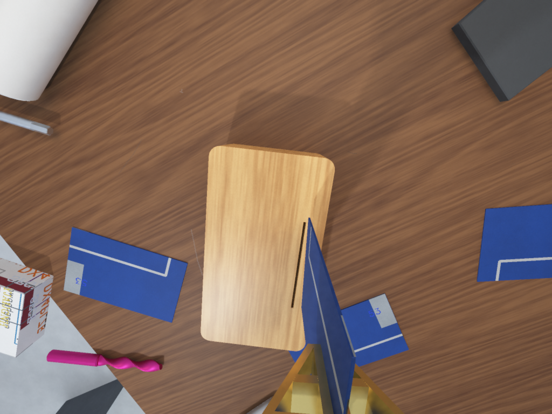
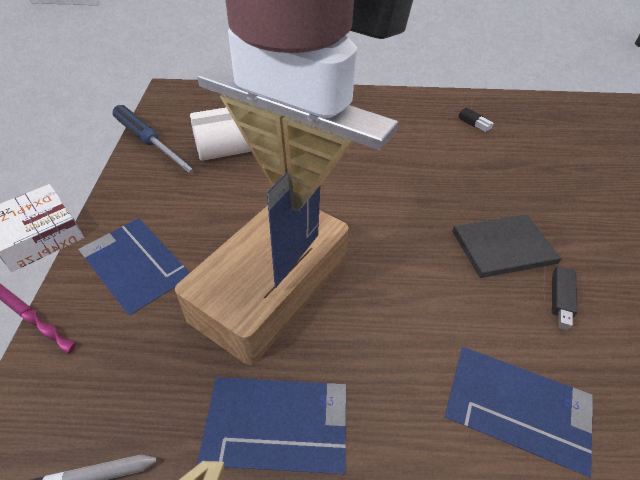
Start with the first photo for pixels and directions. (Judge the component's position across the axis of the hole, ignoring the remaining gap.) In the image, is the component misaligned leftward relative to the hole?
No

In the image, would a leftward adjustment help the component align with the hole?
Yes

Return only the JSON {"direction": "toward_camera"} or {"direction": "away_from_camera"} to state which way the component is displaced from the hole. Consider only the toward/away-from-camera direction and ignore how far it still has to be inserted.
{"direction": "toward_camera"}

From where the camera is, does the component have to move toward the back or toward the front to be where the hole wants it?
back

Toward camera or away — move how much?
5.2 mm away from the camera.

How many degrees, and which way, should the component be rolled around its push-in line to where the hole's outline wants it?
4° clockwise.

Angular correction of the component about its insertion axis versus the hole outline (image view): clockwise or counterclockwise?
clockwise

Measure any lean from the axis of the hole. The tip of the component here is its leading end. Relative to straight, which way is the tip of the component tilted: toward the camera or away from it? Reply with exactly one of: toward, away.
toward

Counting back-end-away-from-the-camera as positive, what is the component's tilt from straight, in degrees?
2 degrees
